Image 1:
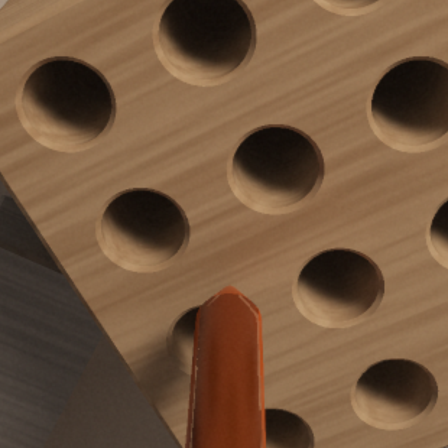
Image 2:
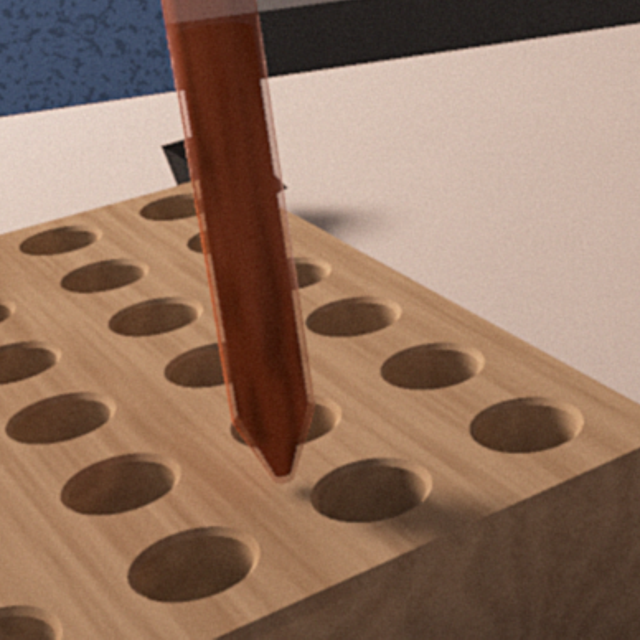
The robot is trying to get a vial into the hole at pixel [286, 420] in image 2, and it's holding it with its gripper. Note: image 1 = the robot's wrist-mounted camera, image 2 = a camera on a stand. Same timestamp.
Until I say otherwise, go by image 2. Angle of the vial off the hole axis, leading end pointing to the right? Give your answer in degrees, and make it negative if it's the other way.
0.2
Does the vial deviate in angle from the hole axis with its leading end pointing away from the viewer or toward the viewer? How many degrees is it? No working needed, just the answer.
0.6° toward
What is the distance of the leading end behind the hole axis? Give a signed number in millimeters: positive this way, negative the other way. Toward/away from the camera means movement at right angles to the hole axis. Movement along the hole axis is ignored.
-17.6
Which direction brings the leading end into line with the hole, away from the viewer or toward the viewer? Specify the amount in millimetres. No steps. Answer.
17.6 mm away
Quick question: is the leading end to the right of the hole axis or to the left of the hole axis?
Left
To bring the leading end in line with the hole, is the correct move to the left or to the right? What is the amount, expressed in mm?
1.4 mm right
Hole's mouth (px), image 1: (338, 288)
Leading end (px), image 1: (229, 292)
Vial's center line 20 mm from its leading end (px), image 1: (227, 361)
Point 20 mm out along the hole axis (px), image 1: (348, 357)
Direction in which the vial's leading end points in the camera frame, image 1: [0.00, -0.45, 0.89]
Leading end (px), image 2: (283, 478)
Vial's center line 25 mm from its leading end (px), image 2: (254, 292)
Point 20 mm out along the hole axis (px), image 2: (265, 285)
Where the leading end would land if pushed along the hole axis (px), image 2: (285, 488)
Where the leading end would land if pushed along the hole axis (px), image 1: (229, 288)
